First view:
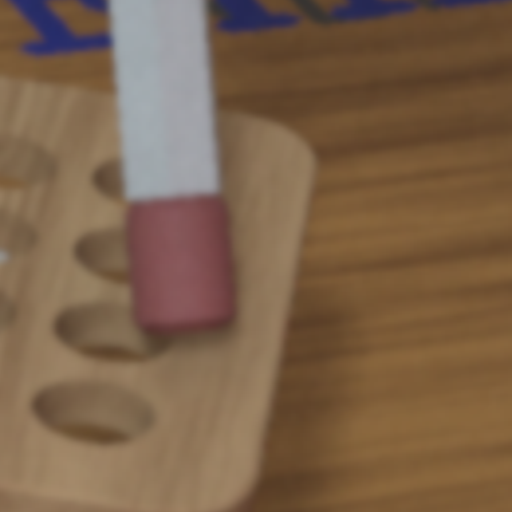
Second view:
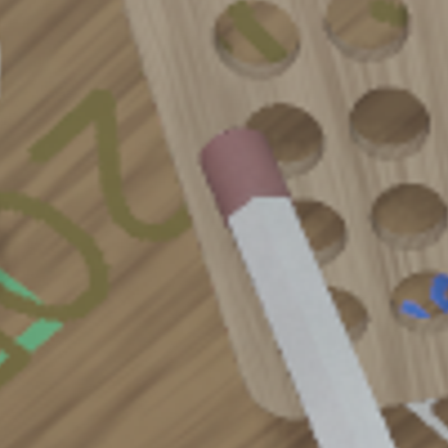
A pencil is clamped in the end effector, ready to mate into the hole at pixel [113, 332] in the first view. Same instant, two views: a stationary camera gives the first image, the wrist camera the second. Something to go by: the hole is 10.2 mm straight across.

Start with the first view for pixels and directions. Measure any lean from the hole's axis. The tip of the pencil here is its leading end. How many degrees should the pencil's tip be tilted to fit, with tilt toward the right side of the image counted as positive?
-13°
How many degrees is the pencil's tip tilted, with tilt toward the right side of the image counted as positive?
13°
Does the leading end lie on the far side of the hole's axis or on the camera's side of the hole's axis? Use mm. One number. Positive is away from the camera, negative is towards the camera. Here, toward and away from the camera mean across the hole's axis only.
-2
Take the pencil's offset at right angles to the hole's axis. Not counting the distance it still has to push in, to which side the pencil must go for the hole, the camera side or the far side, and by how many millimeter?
To the far side, 2 mm.
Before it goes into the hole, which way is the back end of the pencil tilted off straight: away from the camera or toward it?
The back end is tilted 28° away from the camera.
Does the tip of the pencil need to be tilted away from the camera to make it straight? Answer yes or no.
yes
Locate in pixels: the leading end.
[186, 331]
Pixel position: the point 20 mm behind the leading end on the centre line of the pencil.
[166, 92]
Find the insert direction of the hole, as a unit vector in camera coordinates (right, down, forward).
[-0.07, 0.84, 0.54]
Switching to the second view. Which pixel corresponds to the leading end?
[231, 147]
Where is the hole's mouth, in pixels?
[283, 141]
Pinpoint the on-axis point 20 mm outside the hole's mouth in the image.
[279, 220]
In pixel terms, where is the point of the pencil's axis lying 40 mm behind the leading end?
[342, 413]
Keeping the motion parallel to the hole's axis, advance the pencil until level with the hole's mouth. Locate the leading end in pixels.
[232, 140]
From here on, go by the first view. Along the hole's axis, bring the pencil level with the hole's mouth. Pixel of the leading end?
[183, 350]
